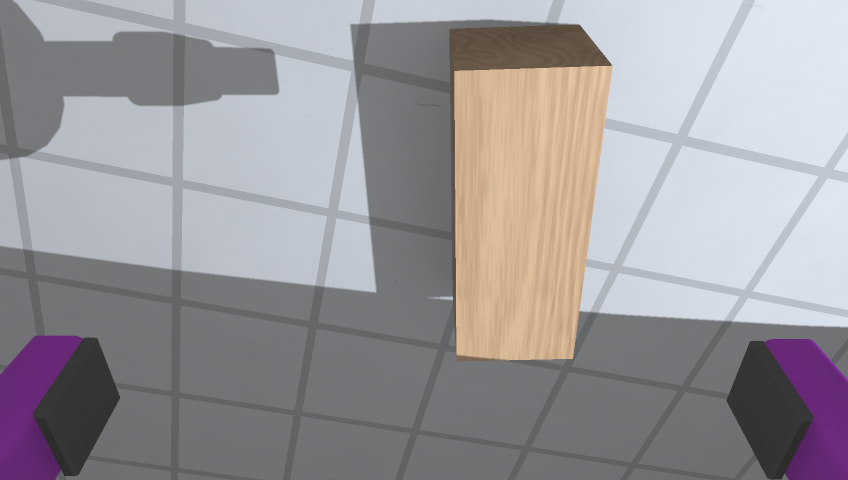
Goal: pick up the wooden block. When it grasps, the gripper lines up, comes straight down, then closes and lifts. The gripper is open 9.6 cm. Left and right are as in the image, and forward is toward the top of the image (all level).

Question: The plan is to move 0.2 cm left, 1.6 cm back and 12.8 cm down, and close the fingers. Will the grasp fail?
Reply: Yes.

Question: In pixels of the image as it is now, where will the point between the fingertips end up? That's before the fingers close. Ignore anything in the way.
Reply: [419, 131]

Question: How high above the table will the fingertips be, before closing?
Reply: 0.9 cm

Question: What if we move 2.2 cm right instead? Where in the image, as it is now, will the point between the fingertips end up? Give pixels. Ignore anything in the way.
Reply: [569, 368]

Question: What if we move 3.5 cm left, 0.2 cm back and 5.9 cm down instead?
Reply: [273, 191]
